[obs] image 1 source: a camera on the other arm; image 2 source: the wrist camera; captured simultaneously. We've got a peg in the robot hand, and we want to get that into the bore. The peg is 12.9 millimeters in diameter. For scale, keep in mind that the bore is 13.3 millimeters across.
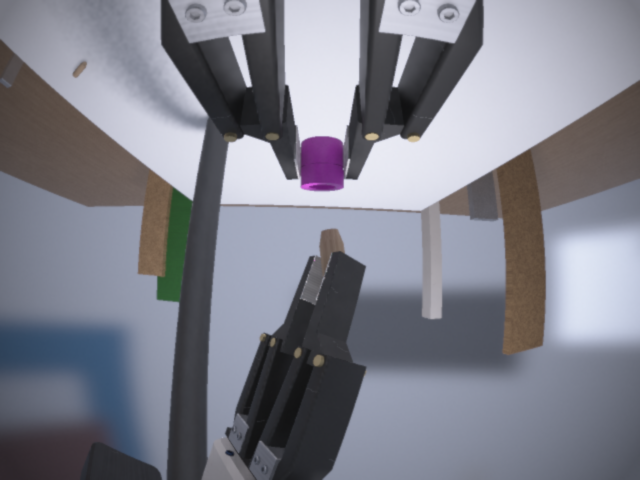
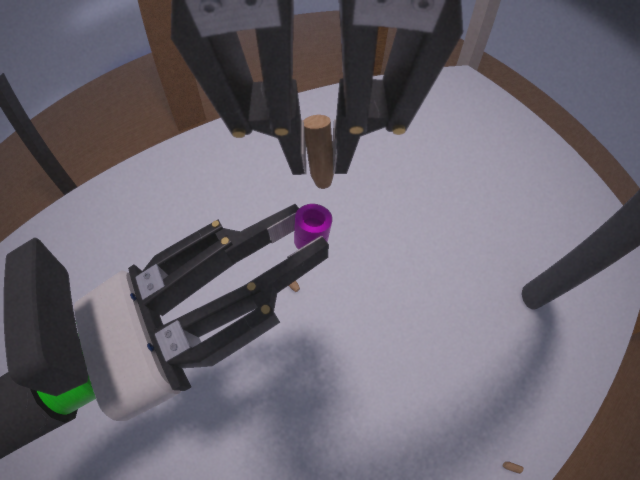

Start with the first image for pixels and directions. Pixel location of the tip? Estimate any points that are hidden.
(329, 230)
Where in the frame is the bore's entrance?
(322, 187)
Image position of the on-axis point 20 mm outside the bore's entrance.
(322, 226)
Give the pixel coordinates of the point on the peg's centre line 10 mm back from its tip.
(331, 249)
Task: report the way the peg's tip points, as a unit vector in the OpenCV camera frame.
[-0.12, -0.97, 0.19]
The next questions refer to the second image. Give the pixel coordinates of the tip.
(323, 183)
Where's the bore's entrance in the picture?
(314, 217)
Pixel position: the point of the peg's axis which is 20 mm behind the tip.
(320, 154)
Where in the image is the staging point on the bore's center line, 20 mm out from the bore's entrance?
(317, 193)
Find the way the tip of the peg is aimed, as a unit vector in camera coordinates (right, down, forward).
[0.08, 0.59, 0.80]
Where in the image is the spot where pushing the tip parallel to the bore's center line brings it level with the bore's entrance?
(319, 209)
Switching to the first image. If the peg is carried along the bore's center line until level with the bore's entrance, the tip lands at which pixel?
(329, 189)
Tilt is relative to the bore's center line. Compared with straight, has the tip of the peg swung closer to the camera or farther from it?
farther
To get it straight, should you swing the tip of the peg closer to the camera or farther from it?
closer
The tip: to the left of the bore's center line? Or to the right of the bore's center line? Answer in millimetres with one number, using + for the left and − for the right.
-3.8
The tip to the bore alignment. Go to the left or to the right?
Left
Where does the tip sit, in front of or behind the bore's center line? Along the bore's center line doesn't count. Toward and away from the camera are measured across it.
Behind
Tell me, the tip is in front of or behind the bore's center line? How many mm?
6.6 mm behind
